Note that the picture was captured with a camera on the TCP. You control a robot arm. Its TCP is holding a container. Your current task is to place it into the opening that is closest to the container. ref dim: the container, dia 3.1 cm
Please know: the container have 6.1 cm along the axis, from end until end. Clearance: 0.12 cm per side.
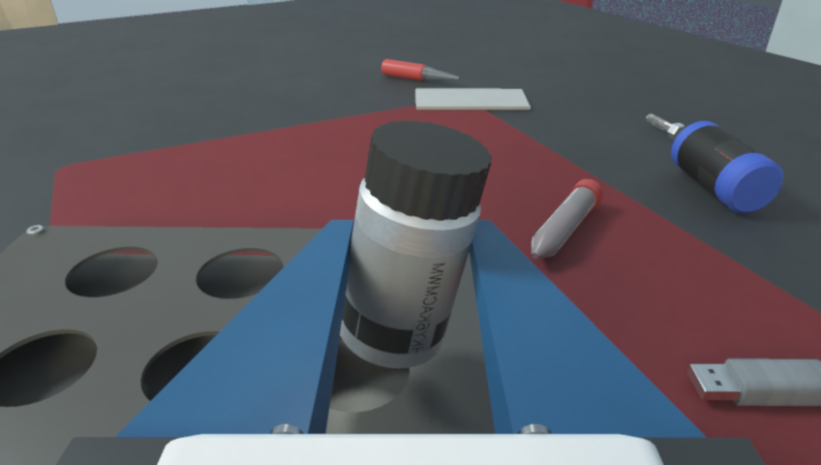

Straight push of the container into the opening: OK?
Not yet. Swing the container's tail end 10° to the left, pivoting on its leading end. Shift the container 11 mm to the left and 3 mm away from the viewer. Then guide it straight in.

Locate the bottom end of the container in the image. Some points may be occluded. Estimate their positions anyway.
(390, 333)

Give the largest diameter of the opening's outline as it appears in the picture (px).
107 px

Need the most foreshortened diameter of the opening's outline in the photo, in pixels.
78 px

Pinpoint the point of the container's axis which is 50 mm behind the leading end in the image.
(423, 186)

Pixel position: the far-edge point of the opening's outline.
(356, 333)

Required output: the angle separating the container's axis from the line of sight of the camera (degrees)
48°

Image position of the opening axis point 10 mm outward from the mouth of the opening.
(355, 346)

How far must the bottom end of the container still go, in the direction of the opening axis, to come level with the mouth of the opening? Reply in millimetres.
17 mm

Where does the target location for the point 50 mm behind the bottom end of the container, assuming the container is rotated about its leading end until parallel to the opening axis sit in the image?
(386, 184)

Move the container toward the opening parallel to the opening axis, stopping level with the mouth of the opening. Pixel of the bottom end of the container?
(391, 374)
